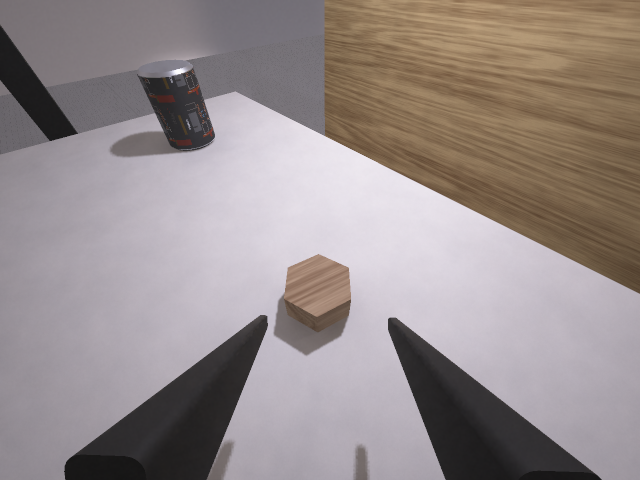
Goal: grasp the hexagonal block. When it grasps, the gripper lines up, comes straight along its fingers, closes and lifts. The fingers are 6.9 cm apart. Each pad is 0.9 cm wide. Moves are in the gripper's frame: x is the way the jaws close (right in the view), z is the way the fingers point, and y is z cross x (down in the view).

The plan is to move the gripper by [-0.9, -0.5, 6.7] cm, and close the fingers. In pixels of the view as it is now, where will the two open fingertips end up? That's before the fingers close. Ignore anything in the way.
[275, 281] and [358, 282]

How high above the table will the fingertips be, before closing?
2.5 cm

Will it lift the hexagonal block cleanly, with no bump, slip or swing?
Yes.
